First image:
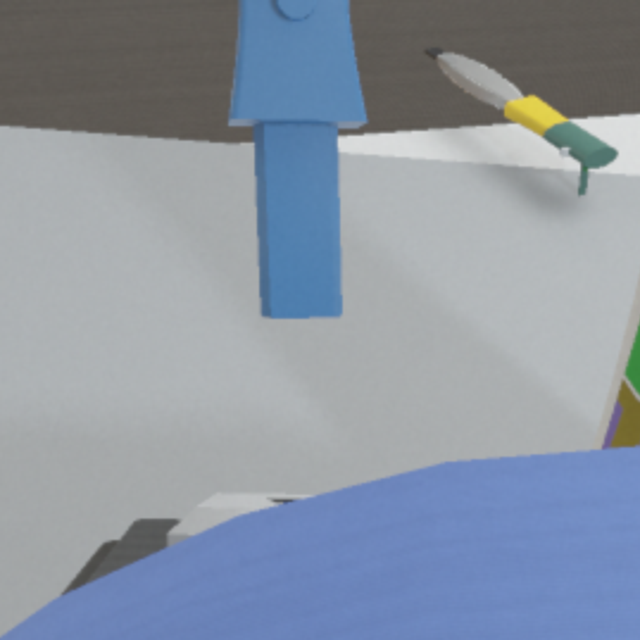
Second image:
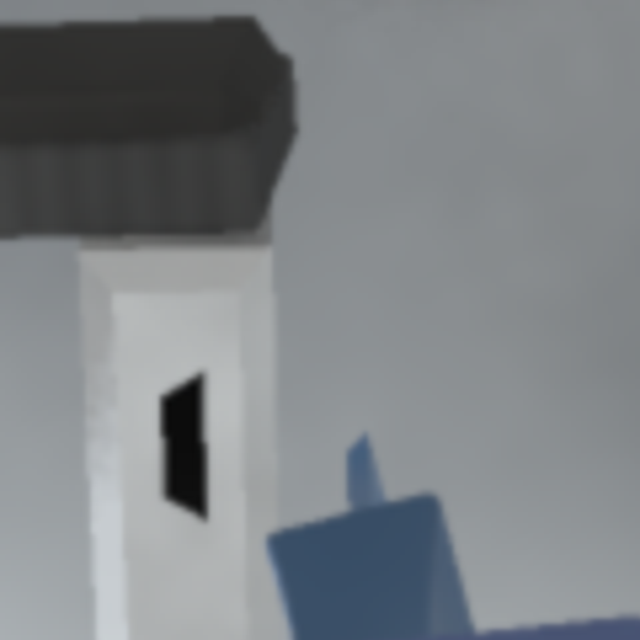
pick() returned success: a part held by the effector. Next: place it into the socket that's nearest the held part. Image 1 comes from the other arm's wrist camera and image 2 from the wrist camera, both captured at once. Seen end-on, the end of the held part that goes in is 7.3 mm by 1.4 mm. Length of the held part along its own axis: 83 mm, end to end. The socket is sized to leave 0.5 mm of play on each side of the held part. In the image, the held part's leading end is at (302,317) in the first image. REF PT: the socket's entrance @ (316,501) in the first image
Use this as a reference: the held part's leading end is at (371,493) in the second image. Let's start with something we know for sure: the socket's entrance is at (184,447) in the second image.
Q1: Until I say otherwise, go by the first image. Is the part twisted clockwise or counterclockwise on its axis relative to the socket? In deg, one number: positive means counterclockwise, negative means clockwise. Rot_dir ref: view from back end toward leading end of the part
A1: 15
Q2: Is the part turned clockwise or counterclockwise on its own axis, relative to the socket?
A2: counterclockwise
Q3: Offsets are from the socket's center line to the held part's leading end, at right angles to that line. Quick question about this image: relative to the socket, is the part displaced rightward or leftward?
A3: It's displaced leftward.
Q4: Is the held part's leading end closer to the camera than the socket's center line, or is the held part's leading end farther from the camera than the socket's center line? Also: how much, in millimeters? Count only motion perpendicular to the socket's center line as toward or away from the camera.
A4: 10.9 mm farther
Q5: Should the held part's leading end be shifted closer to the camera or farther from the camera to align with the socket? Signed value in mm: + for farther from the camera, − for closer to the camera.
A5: -10.9
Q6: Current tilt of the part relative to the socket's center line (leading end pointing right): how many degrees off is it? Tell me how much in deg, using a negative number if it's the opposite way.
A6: 0
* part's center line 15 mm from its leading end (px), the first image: (296,140)
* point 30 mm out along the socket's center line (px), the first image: (308,128)
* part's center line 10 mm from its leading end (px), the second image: (375,565)
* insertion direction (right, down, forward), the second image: [-0.01, -0.53, 0.85]
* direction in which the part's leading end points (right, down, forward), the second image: [0.01, -0.52, 0.85]
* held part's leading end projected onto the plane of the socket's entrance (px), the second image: (362,398)
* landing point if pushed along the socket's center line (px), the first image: (306,482)
